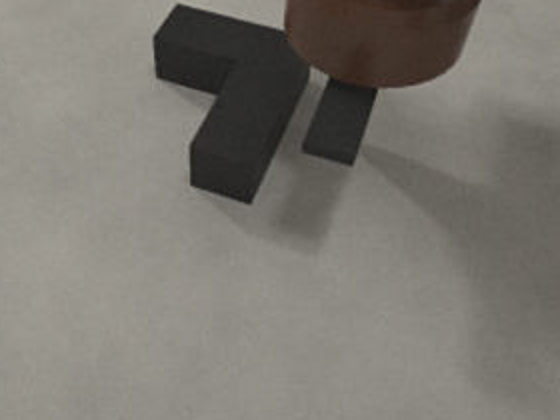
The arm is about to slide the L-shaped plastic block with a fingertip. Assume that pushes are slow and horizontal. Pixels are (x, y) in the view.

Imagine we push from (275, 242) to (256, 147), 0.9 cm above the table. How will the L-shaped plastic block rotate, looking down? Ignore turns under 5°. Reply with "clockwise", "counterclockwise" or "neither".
clockwise
